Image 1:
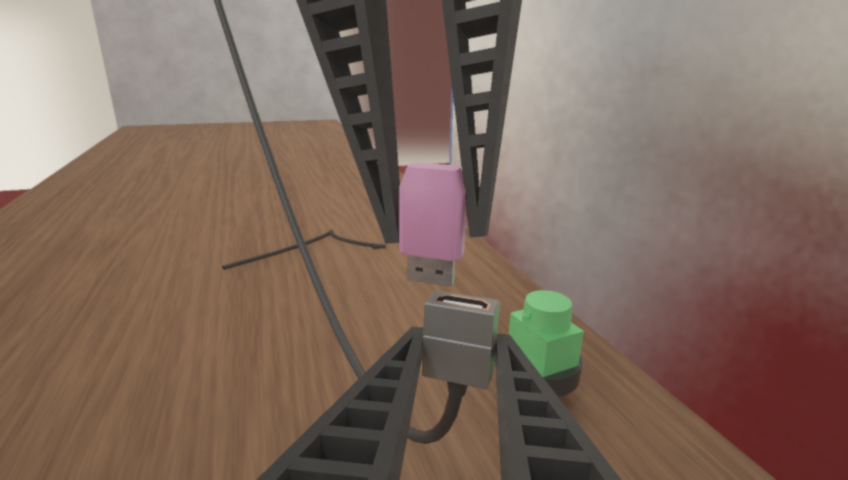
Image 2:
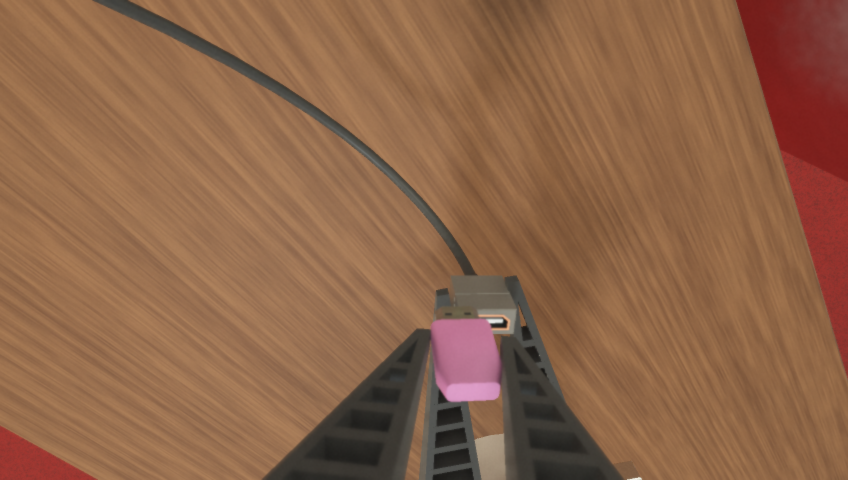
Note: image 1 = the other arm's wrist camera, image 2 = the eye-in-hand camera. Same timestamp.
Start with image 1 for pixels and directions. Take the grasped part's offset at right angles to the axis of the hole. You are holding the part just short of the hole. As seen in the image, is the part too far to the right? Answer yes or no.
No
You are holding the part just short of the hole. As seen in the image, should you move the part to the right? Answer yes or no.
Yes
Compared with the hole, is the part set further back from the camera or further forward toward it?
Further back
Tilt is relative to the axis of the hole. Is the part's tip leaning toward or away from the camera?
It's leaning away from the camera.
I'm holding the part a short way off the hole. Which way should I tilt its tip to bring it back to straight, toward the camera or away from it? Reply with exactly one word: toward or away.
toward
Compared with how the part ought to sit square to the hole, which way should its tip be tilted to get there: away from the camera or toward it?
Toward it
